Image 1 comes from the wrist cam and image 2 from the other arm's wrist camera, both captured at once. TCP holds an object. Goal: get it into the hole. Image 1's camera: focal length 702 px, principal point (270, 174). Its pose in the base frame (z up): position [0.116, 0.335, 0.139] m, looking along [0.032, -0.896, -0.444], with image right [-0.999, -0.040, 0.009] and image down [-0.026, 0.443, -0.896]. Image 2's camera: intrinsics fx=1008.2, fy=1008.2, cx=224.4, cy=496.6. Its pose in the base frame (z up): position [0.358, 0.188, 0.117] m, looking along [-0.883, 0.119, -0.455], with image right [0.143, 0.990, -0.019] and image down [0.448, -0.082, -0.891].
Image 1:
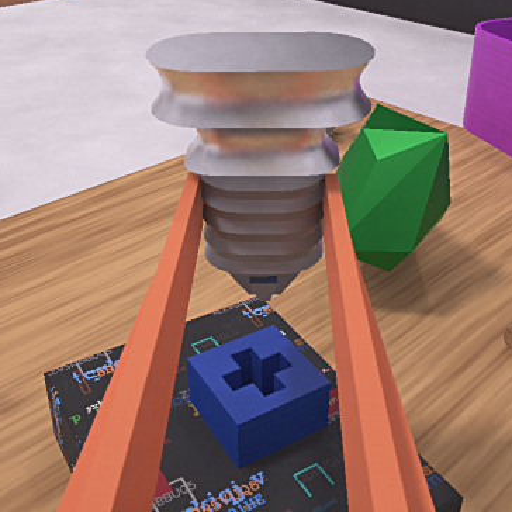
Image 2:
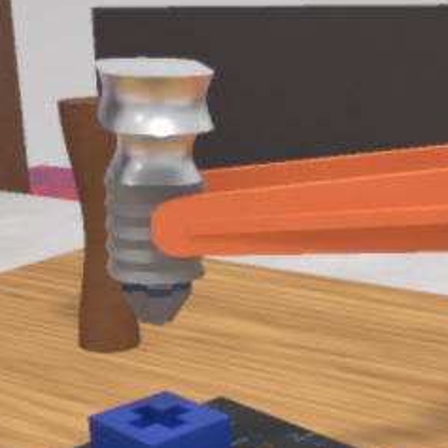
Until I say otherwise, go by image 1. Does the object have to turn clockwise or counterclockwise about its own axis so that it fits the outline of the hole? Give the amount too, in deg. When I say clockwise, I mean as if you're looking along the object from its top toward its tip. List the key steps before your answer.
Across its tip, its midline runs from (249, 291) to (280, 291)
Matched to the hole, that would run from (251, 296) to (278, 285)
So it's rolled about 33° clockwise
=> 33° counterclockwise
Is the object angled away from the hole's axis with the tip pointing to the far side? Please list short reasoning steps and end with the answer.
Tip at (264, 291)
50 mm back along its center line: (260, 84)
If it were straight, that would be at (266, 81)
The difference has a component of 2.5 px to the near side
At about 1.67 px/mm, that's 2.5 / 1.67 = 1.5 mm
Its top leans asin(1.5 / 50) = 2° that way, so its tip points to the far side
=> yes
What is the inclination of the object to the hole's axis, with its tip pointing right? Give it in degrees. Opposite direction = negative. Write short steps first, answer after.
Tip at (264, 291)
50 mm back along its center line: (260, 84)
If it were straight, that would be at (266, 81)
The difference has a component of 5.3 px left
At about 5.12 px/mm, that's 5.3 / 5.12 = 1.0 mm
Its top leans asin(1.0 / 50) = 1° that way, so its tip points right
=> 1
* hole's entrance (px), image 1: (257, 370)
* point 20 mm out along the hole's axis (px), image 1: (257, 303)
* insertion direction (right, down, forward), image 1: [-0.01, 0.90, 0.44]
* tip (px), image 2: (156, 321)
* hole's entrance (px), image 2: (159, 416)
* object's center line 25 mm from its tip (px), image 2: (154, 216)
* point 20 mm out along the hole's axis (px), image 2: (155, 339)
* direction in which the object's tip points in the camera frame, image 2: [-0.01, 0.88, 0.47]
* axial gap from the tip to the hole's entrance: 24.1 mm
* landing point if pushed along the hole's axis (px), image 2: (161, 413)
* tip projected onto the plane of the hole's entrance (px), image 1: (264, 372)
